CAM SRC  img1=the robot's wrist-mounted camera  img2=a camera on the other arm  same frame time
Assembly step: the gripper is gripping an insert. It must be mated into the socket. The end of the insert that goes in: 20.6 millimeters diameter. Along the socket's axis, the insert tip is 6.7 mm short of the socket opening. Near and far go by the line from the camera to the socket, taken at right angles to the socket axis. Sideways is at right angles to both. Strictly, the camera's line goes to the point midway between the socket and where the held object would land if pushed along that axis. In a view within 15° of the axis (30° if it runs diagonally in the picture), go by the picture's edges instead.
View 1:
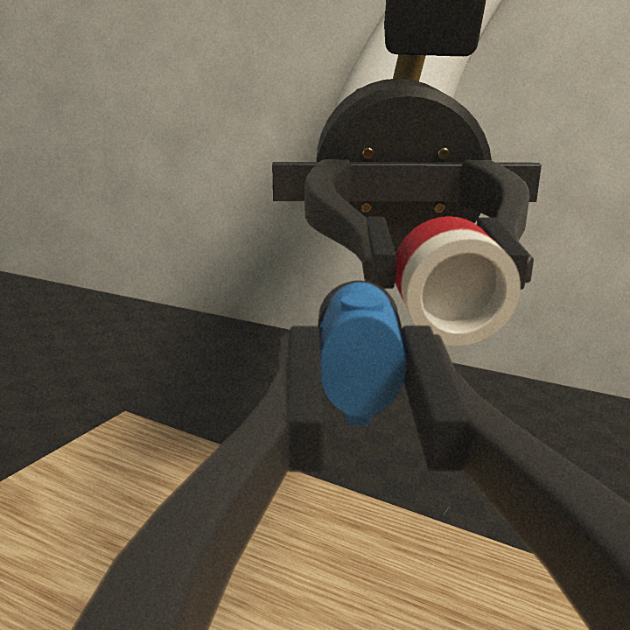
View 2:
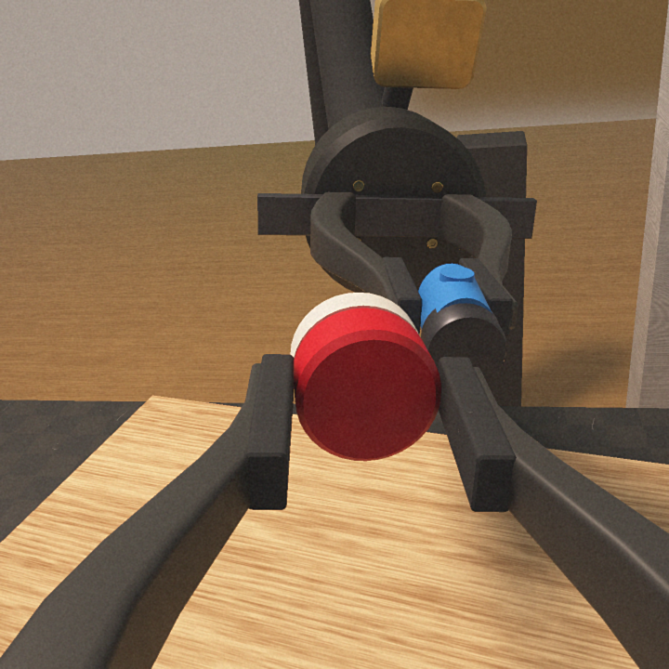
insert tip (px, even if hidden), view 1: (358, 317)
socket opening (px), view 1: (463, 294)
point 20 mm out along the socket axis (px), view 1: (485, 324)
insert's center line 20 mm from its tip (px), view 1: (360, 346)
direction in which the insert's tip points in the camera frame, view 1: [0.03, -0.33, 0.94]
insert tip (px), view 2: (466, 352)
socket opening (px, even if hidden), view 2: (355, 353)
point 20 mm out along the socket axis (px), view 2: (345, 322)
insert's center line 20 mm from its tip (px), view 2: (454, 319)
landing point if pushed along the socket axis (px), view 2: (474, 363)
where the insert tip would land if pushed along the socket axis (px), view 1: (355, 307)
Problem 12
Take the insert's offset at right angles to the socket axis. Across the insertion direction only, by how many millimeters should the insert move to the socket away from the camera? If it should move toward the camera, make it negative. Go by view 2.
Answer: -16 mm
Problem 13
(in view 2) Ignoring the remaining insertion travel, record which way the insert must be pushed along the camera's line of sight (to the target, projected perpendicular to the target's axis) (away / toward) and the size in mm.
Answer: Toward, 16 mm
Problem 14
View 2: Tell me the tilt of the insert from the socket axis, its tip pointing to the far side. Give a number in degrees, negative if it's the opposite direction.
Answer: 1
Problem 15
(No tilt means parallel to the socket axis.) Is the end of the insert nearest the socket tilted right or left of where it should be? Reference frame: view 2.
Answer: left
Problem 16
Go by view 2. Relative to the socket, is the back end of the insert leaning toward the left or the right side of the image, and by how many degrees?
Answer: Toward the right side, 6 degrees
